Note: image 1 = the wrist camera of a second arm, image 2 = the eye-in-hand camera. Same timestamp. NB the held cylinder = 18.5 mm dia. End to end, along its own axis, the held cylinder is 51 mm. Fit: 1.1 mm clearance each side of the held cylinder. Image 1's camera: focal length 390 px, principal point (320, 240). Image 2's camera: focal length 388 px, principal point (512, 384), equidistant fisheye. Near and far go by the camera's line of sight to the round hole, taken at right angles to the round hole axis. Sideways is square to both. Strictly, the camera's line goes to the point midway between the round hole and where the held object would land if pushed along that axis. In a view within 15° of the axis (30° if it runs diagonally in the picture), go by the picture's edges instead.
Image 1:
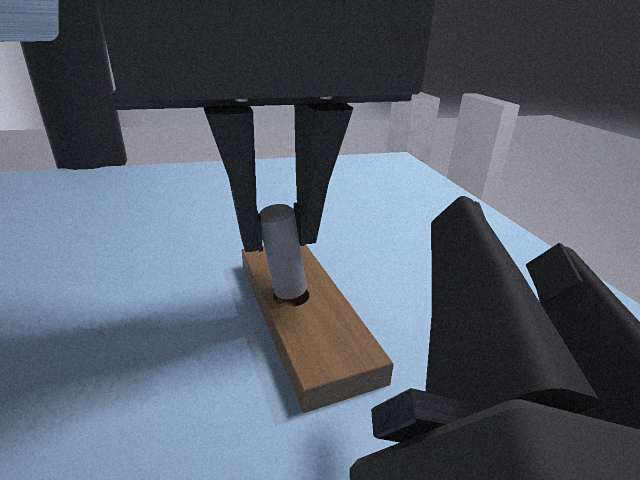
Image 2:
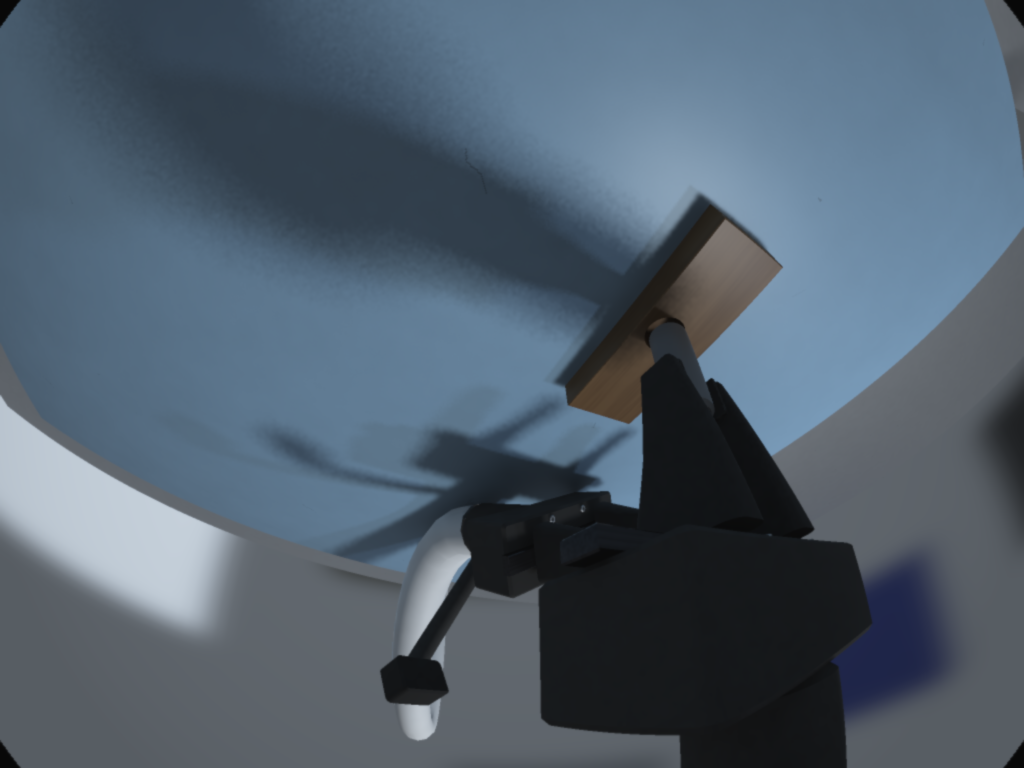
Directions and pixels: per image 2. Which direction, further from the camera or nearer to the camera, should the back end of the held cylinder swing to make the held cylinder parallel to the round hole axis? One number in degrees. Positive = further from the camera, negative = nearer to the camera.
8
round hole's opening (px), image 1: (291, 295)
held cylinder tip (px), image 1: (291, 290)
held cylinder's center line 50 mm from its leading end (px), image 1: (275, 212)
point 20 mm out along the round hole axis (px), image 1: (291, 265)
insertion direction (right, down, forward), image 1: [-0.03, 0.88, 0.48]
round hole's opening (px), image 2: (664, 334)
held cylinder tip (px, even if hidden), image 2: (667, 337)
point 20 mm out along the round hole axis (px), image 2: (677, 364)
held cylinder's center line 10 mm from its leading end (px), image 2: (672, 350)
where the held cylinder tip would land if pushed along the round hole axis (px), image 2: (666, 333)
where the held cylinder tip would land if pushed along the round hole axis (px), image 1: (291, 294)
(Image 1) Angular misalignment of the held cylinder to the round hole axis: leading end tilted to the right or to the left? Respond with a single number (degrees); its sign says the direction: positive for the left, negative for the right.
-8
